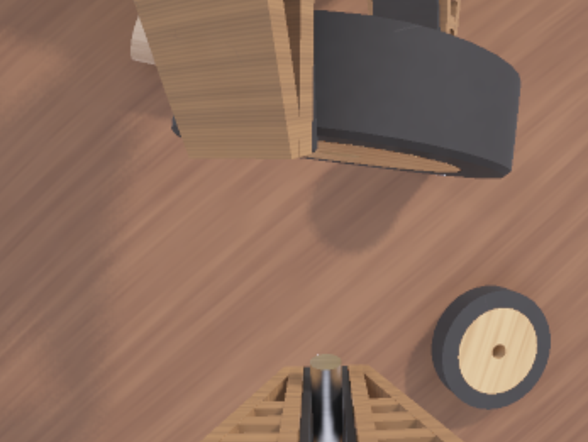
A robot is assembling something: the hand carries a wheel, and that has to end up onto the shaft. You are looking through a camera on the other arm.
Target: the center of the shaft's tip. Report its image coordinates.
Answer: (325, 361)
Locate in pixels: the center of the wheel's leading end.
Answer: (340, 154)
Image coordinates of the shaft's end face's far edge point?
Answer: (325, 354)
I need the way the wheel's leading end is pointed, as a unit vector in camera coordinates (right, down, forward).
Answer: [-0.12, 0.97, 0.21]
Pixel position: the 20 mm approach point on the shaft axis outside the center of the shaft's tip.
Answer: (322, 249)
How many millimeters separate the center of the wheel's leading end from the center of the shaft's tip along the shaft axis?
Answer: 34.9 mm
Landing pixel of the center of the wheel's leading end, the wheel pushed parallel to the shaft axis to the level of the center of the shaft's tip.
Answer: (344, 366)
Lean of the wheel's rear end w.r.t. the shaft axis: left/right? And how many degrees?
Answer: 9° right
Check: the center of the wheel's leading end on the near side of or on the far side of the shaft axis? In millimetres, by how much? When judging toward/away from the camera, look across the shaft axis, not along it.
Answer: 1.8 mm to the near side
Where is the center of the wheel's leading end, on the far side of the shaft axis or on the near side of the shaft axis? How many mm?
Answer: 1.8 mm to the near side
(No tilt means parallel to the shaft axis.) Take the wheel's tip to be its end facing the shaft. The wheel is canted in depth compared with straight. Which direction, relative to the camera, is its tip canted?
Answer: Toward the camera
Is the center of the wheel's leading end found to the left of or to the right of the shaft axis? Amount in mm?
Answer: 3.1 mm right
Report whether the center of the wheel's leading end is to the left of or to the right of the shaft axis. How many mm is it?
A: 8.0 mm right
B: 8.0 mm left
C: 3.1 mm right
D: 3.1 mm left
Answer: C
